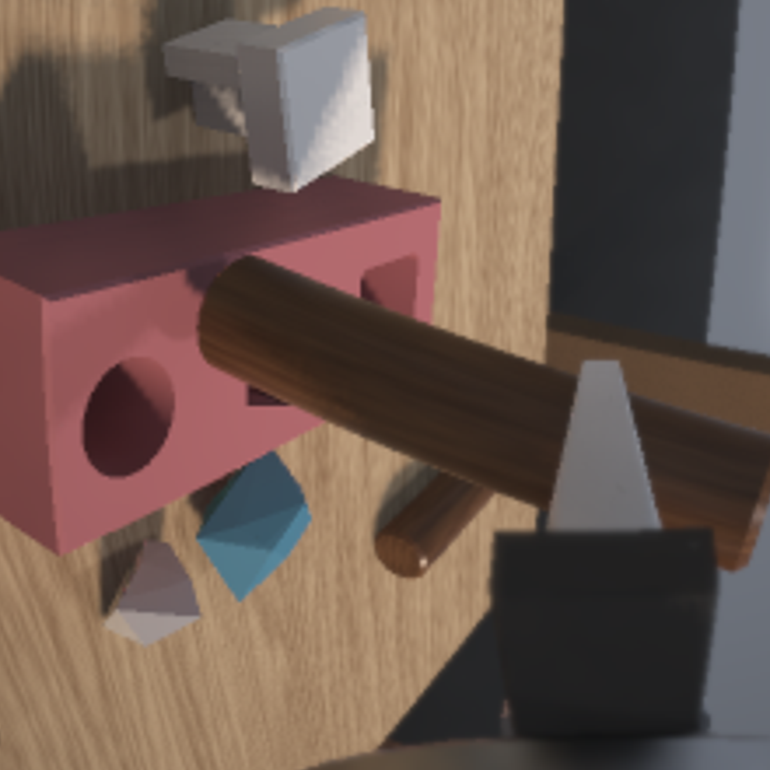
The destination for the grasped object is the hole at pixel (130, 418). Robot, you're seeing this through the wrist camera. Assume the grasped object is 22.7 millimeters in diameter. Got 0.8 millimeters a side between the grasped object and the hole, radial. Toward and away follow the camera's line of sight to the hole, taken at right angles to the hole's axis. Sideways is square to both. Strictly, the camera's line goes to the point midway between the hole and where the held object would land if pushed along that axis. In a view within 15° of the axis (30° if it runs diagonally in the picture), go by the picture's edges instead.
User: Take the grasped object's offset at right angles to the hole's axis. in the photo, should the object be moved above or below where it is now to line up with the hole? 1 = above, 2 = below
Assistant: 2

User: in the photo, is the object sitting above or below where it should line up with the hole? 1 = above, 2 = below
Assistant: 1

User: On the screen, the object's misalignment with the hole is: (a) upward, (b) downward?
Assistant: (a) upward

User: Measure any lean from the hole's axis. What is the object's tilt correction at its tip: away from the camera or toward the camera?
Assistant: The tip needs 5° away from the camera.

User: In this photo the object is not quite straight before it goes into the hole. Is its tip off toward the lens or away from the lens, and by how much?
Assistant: Toward the lens, 5°

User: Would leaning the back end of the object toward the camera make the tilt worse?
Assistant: No

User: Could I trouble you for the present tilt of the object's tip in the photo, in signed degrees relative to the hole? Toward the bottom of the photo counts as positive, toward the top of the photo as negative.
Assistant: -4°

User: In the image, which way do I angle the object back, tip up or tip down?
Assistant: Tip down

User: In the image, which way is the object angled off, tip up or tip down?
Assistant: Tip up

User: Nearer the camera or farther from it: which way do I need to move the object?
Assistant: Nearer the camera.
